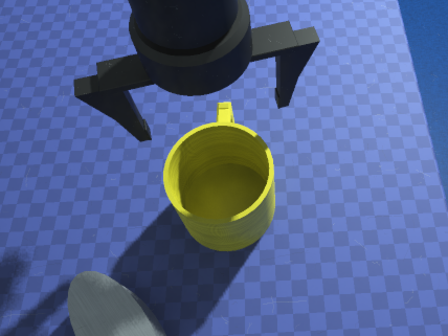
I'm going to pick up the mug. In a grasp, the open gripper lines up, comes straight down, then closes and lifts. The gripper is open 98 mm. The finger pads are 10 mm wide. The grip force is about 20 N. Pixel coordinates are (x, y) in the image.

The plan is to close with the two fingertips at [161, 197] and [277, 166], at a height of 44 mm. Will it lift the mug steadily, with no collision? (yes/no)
yes
